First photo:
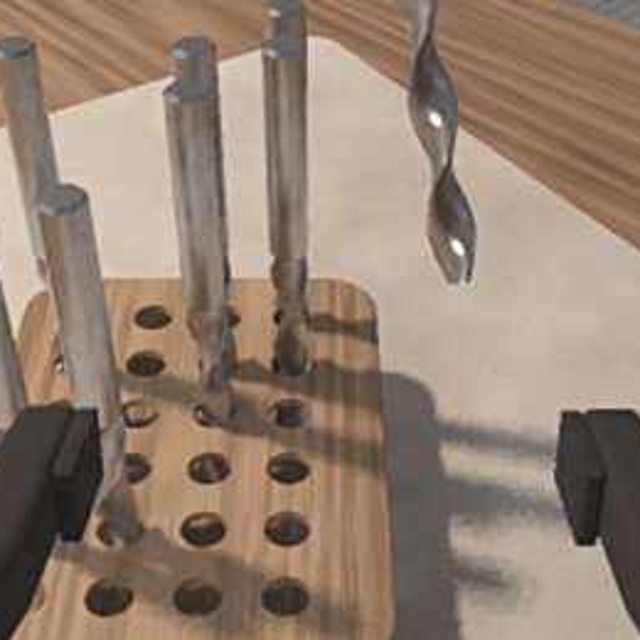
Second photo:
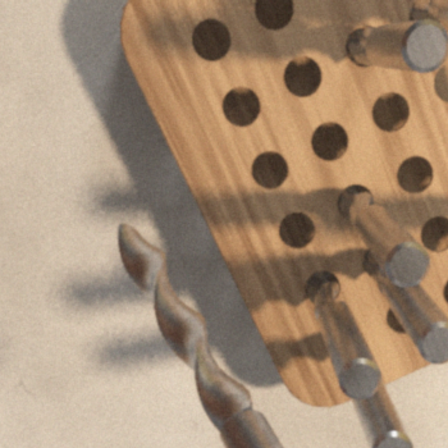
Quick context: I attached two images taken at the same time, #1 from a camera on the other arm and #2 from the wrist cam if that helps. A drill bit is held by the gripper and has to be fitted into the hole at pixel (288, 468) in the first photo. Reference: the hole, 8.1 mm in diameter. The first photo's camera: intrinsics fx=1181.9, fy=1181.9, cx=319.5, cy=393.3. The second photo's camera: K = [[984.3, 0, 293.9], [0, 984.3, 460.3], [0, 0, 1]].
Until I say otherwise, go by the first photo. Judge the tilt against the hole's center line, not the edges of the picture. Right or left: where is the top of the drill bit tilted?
left

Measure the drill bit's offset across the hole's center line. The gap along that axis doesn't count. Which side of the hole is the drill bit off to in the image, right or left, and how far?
Right, 26 mm

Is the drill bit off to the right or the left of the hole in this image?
The right

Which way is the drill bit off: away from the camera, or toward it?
toward

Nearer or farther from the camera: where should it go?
farther

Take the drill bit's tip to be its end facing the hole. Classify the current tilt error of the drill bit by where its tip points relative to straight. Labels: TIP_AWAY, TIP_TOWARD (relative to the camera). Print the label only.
TIP_TOWARD
